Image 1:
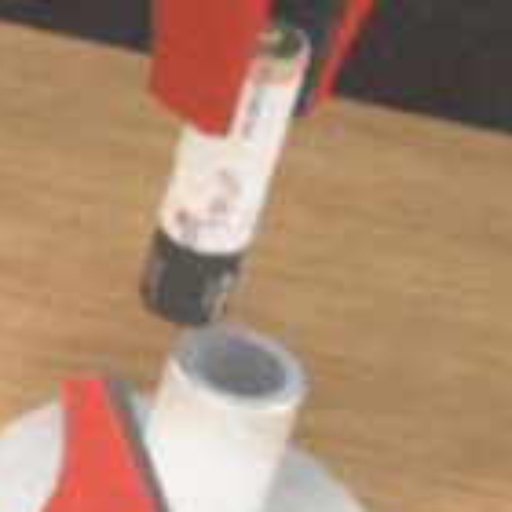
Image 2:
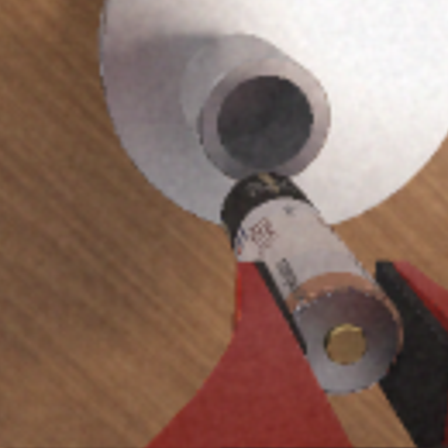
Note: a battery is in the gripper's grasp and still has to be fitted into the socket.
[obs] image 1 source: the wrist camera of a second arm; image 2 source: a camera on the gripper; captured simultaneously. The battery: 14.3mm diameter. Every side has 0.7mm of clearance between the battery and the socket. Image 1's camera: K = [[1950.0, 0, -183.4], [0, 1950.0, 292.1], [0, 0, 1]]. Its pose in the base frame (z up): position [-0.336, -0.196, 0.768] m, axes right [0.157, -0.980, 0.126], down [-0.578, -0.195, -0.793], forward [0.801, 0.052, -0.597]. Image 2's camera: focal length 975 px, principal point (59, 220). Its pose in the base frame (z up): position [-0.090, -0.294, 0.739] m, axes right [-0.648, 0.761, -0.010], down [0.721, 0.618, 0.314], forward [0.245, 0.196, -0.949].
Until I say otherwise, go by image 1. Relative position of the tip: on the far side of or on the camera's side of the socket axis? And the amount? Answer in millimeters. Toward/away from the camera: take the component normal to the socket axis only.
far side, 9.1 mm
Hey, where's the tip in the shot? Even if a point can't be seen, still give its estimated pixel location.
(181, 301)
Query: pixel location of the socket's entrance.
(238, 366)
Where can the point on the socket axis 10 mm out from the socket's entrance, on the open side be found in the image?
(254, 316)
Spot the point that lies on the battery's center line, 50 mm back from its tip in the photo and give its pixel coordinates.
(262, 35)
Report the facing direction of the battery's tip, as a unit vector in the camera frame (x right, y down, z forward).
[-0.13, 0.79, 0.60]
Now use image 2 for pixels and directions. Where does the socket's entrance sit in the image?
(264, 122)
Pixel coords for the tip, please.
(263, 213)
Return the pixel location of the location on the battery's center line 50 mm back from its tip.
(343, 341)
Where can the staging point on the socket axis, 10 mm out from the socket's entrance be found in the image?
(277, 136)
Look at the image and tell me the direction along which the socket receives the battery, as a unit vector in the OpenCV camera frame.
[0.01, -0.31, 0.95]
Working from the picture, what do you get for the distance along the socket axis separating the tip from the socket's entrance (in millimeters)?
2.4 mm
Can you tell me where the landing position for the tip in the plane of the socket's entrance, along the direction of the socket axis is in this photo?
(261, 208)
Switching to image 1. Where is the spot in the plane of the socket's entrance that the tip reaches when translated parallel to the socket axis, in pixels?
(177, 313)
